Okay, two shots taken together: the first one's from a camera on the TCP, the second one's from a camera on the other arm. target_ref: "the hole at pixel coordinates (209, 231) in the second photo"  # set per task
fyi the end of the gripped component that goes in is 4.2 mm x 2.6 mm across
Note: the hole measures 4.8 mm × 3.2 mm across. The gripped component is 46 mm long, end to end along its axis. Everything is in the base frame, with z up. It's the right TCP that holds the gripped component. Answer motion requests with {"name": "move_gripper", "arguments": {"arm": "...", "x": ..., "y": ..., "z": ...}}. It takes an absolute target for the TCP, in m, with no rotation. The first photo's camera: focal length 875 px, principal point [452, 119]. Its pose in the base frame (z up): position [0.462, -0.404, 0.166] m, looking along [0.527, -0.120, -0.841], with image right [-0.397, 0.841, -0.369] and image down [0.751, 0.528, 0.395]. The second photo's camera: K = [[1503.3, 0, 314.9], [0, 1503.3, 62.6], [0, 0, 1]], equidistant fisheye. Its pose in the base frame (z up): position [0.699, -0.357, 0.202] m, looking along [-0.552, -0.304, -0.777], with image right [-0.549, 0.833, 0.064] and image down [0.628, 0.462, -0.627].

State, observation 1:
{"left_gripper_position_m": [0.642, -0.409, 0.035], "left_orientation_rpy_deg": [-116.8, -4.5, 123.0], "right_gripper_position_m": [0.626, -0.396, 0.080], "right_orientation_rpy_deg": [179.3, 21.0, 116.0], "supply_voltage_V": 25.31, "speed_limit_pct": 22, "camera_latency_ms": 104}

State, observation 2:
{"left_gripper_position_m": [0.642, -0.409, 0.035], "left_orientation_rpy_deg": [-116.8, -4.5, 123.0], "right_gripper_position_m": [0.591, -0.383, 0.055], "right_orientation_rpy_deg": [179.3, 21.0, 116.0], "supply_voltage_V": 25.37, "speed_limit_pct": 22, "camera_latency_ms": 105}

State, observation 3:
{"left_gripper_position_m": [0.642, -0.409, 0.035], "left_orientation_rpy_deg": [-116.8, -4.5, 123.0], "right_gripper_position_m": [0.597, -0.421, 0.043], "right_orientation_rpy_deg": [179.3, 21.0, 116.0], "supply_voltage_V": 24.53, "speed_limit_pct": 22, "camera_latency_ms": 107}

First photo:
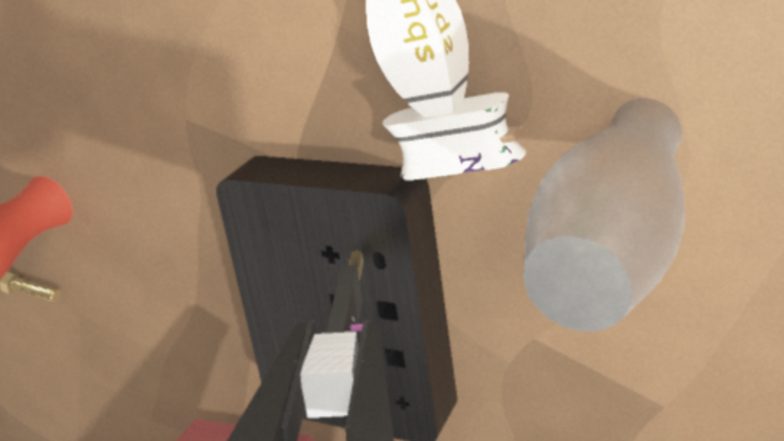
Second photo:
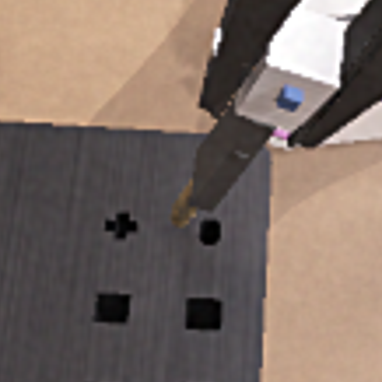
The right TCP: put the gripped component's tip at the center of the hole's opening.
{"name": "move_gripper", "arguments": {"arm": "right", "x": 0.596, "y": -0.416, "z": 0.041}}
